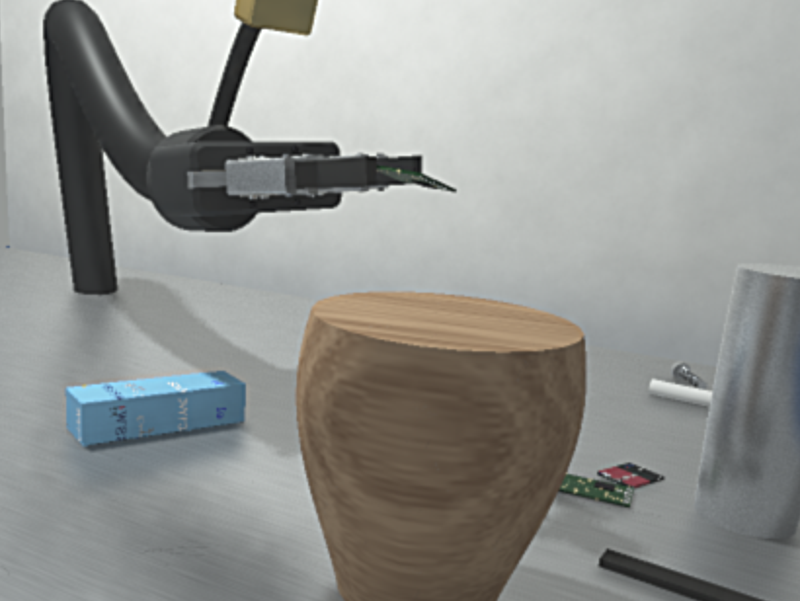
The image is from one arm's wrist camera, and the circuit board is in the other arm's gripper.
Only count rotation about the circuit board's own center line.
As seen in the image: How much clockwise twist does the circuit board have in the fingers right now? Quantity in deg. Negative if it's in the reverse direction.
19
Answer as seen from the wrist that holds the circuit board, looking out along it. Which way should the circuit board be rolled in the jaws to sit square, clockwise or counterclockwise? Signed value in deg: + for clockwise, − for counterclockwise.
19
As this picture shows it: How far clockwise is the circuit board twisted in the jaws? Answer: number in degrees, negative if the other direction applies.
19
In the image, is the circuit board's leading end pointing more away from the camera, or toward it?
toward
